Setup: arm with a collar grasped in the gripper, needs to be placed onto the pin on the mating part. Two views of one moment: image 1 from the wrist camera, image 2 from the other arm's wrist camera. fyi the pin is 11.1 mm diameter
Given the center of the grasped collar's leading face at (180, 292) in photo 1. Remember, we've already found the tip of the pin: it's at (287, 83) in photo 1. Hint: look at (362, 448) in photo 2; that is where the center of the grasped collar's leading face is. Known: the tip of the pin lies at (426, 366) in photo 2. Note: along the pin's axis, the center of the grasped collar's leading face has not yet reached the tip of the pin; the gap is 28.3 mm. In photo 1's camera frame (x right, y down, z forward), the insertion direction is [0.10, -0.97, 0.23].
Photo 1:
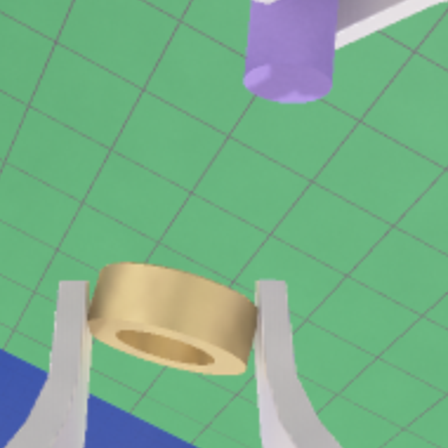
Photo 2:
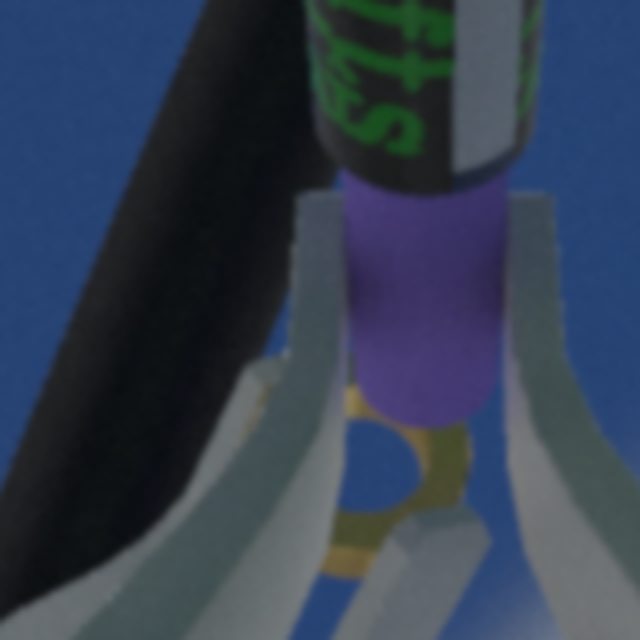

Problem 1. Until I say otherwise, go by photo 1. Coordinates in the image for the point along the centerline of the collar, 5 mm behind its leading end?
(169, 331)
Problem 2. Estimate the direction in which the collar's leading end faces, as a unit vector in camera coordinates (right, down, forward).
[0.26, -0.94, 0.22]
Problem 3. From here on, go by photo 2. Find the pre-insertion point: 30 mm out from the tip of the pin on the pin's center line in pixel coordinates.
(426, 547)
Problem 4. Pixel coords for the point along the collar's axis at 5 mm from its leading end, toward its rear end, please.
(358, 469)
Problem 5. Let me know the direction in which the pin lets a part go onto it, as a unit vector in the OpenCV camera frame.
[0.00, -0.57, -0.82]
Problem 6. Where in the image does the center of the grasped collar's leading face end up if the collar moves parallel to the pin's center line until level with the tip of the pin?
(353, 269)
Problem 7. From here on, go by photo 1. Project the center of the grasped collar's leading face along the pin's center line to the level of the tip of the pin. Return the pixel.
(201, 78)
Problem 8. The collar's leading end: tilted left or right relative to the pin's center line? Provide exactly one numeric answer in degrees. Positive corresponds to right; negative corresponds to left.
10
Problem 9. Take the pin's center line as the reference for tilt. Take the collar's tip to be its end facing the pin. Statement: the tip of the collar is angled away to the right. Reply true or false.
true
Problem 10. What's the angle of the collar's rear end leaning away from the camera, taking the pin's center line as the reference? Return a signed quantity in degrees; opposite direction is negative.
0
